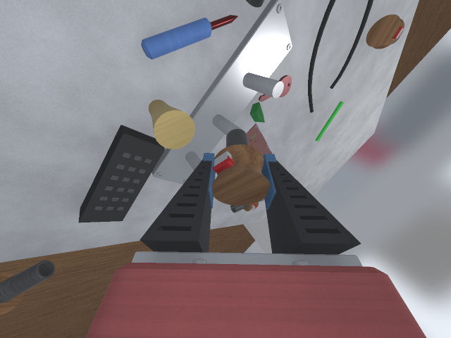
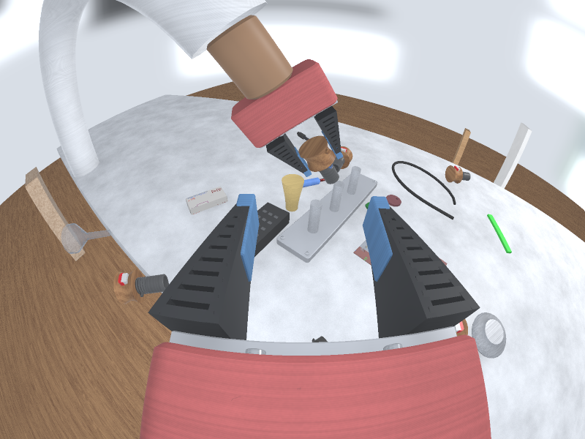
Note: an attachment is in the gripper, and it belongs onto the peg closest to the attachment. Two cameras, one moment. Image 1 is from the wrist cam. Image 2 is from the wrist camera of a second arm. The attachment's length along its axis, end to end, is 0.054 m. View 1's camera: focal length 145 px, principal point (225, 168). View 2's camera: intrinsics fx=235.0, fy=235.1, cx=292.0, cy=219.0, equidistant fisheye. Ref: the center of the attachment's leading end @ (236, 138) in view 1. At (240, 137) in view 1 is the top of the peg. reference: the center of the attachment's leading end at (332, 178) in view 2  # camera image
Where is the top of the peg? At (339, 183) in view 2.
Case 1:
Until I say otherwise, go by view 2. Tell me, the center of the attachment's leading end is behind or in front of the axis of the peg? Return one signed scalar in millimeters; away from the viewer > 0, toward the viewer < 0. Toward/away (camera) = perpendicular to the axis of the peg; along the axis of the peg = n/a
0.7
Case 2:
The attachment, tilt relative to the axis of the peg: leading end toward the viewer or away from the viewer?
away
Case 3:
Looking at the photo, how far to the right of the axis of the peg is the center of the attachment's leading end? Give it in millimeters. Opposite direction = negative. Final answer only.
-9.0
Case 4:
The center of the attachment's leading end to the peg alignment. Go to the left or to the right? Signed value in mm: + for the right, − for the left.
9.0
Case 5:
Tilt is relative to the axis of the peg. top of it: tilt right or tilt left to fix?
right
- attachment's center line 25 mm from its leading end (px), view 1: (238, 157)
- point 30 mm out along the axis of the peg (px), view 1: (263, 154)
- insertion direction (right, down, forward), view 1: [-0.54, -0.58, 0.61]
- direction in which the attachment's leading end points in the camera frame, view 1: [0.01, -0.72, 0.69]
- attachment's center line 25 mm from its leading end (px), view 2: (323, 164)
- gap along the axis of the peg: 4.8 mm
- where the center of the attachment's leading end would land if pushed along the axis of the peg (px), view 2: (332, 181)
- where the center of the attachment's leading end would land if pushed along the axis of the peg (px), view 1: (233, 135)
